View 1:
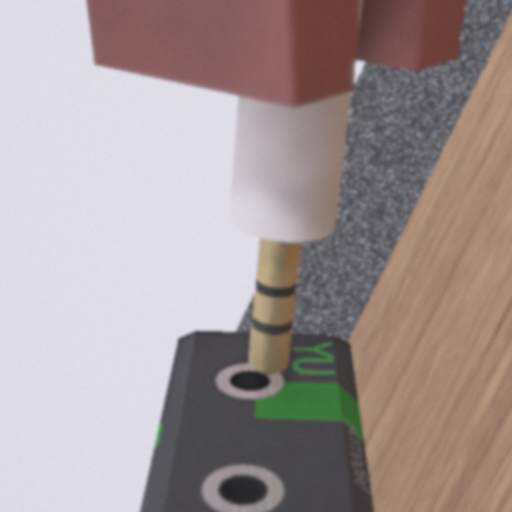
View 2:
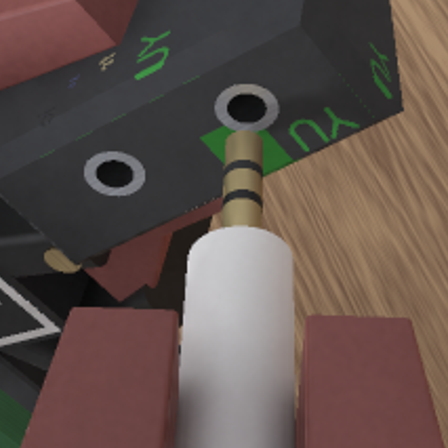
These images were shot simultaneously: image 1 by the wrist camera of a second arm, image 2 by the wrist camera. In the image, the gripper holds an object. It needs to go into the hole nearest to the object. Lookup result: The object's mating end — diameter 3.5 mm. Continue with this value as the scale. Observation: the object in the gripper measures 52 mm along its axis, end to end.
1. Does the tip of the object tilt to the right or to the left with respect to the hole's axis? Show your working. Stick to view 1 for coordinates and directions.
Tip at [267, 367]
20 mm back along its center line: [288, 151]
If it were straight, that would be at [276, 149]
The difference has a component of 12.3 px to the right
At about 12.45 px/mm, that's 12.3 / 12.45 = 1.0 mm
Its rear end leans asin(1.0 / 20) = 3° that way, so its tip points to the left
Answer: Left
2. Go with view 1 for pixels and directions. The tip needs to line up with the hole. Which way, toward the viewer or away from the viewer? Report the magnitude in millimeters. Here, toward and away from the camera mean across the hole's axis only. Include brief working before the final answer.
View 1: tip at [267, 367], hole at [249, 381]
View 2: tip at [244, 139], hole at [246, 108]
Let g be the gap along the axis, d the offset away from view 1's camera, and s the offset to the right in view 1
s ≈ 1.5 mm
In view 1 it looks 1.2 mm out along the axis: 0.86 g + 0.51 d - 0.01 s = 1.2
In view 2 it looks 2.9 mm out along the axis: 0.66 g - 0.45 d + 0.6 s = 2.9
Solving: g = 2.2 mm, d = -1.3 mm
Answer: 1.3 mm away
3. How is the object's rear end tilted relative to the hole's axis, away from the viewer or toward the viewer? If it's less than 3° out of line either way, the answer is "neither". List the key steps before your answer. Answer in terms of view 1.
Tip at [267, 367]
20 mm back along its center line: [288, 151]
If it were straight, that would be at [276, 149]
The difference has a component of 1.3 px toward the viewer
At about 3.56 px/mm, that's 1.3 / 3.56 = 0.4 mm
Its rear end leans asin(0.4 / 20) = 1° that way, so its tip points away from the viewer
Answer: neither
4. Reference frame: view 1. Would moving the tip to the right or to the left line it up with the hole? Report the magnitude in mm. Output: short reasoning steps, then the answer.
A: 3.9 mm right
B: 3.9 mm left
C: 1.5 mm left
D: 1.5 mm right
Tip at [267, 367], hole at [249, 381]
Gap along the axis ≈ 2.2 mm
Pushed straight in, it lands at [267, 388]
Its miss has a component of 17.4 px to the right
Scale that way ≈ 11.23 px/mm
Offset = 17.4 / 11.23 = 1.5 mm
Answer: C
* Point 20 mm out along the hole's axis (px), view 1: [256, 169]
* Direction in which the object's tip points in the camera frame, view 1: [-0.09, 0.93, 0.35]
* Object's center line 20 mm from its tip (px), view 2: [238, 322]
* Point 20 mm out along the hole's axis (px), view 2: [238, 275]
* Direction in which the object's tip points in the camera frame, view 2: [-0.02, -0.59, 0.81]
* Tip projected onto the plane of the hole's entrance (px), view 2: [245, 123]
